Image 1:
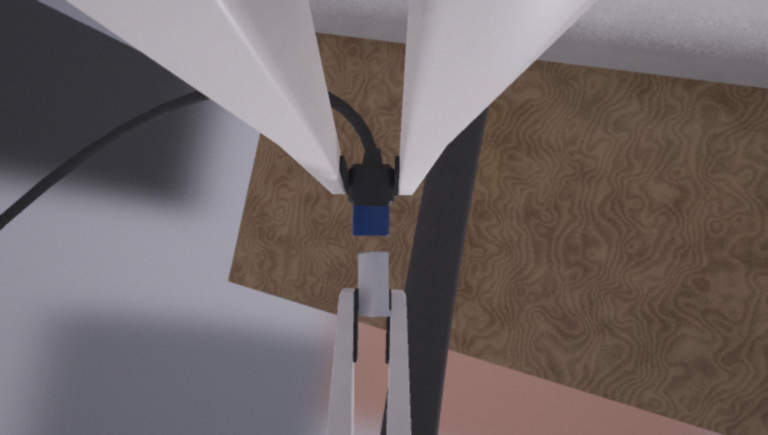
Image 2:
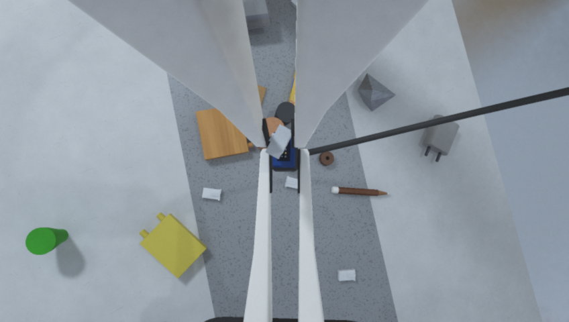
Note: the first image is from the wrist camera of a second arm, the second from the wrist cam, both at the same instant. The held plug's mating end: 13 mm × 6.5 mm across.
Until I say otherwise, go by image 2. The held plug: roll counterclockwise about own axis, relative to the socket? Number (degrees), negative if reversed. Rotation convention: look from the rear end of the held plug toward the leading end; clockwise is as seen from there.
-27

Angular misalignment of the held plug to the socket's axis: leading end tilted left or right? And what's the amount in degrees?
right, 1°

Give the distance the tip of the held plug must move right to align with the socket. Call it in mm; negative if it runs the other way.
0.4

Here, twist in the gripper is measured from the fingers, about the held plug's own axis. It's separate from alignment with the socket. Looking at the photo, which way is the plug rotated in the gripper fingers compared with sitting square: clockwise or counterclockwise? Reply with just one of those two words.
clockwise

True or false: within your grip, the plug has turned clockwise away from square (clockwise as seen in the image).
True

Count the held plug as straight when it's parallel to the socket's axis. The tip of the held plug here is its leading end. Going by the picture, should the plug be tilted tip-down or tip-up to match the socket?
tip-down

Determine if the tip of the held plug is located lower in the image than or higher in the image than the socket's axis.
higher

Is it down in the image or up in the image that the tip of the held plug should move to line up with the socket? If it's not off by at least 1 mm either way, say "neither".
down
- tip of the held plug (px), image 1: [372, 252]
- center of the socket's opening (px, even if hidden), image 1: [371, 233]
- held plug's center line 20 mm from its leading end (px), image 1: [373, 308]
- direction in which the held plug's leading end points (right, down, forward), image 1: [-0.01, -0.99, 0.15]
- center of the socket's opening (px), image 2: [283, 148]
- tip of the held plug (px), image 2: [282, 140]
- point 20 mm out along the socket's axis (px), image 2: [282, 143]
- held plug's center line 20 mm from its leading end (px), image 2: [279, 141]
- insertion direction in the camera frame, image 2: [0.04, 0.11, 0.99]
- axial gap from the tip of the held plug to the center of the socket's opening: 7.2 mm
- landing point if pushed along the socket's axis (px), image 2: [283, 142]
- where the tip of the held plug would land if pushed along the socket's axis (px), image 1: [373, 232]

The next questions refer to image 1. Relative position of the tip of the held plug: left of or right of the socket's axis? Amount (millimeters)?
right, 0.5 mm
